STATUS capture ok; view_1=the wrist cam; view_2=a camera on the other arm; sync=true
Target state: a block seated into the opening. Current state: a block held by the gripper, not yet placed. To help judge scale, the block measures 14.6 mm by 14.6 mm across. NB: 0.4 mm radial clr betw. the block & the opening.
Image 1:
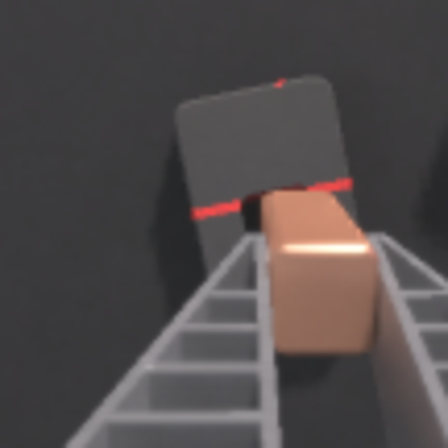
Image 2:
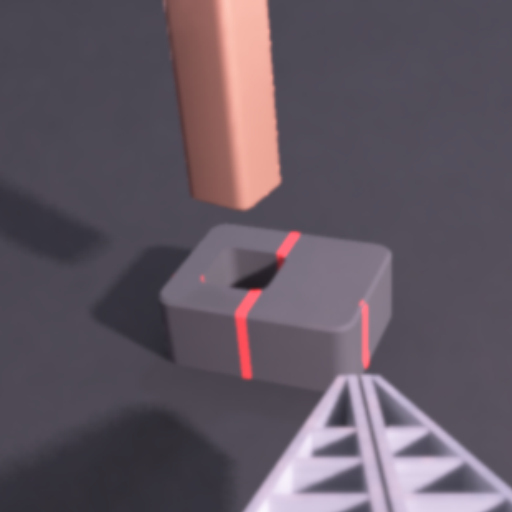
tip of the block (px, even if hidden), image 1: [298, 228]
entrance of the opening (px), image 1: [280, 224]
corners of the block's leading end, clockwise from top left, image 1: [264, 195], [332, 194], [332, 262], [264, 262]
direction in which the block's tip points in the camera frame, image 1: [0.00, -0.16, 0.99]
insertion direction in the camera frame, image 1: [0.00, -0.16, 0.99]
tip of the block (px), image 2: [235, 190]
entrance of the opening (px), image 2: [244, 268]
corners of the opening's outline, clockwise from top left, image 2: [225, 246], [289, 255], [264, 293], [197, 282]
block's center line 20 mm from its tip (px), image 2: [225, 96]
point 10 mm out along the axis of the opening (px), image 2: [239, 228]
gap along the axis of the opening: 21 mm
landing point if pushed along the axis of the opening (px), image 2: [244, 277]
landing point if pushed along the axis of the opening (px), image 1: [293, 215]

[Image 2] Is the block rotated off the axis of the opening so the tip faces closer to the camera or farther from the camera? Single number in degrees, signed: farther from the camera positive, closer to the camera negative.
0

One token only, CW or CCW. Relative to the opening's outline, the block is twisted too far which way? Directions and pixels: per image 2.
CW

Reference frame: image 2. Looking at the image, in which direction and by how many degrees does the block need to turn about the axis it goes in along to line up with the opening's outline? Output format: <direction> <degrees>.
counterclockwise 11

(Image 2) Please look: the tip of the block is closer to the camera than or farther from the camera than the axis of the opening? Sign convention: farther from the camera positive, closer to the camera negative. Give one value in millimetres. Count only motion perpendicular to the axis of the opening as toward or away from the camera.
-3

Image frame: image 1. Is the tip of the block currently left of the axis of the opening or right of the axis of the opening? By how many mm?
3 mm right

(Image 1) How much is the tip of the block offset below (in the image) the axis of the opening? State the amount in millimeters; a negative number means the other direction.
-2

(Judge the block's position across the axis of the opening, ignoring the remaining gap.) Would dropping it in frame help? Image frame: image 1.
Yes
